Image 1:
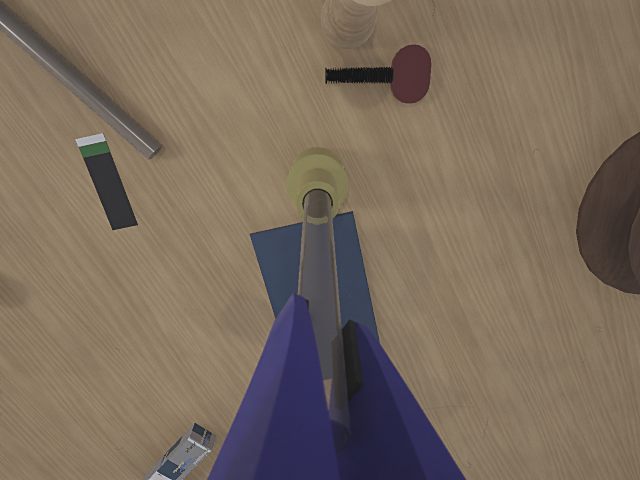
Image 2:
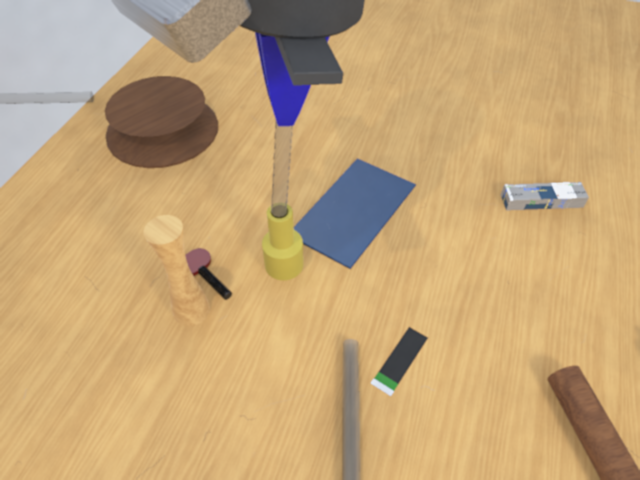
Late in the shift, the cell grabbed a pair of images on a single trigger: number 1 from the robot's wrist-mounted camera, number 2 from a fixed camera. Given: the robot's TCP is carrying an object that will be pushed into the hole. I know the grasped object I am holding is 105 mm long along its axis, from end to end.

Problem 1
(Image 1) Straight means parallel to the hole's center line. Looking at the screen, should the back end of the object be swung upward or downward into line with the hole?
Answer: upward
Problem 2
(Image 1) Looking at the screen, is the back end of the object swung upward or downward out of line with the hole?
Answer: downward
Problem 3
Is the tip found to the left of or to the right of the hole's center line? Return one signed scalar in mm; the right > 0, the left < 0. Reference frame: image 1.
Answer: 0.0
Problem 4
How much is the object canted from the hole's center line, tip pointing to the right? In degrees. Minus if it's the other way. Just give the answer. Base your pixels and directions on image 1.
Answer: 0
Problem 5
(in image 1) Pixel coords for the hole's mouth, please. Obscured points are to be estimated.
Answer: (317, 203)
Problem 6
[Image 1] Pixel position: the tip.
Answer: (317, 202)
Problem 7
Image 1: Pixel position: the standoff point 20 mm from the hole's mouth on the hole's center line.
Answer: (317, 217)
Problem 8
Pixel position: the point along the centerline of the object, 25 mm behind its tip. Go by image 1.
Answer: (317, 229)
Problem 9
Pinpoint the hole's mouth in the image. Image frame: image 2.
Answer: (279, 211)
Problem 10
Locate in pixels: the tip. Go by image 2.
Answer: (278, 211)
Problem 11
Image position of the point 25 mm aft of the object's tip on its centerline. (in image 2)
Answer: (280, 183)
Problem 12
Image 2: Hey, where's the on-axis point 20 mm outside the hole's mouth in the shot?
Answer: (277, 191)
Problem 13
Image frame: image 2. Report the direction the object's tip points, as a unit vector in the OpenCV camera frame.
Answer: [-0.10, 0.70, 0.71]
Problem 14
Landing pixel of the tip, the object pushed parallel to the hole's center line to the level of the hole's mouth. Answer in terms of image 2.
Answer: (278, 212)
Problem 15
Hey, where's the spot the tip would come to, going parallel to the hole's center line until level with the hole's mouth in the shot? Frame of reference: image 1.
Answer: (317, 201)
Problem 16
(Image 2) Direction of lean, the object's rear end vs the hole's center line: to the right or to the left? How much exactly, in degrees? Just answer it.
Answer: 6° right
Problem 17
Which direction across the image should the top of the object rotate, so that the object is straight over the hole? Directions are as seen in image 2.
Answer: Left
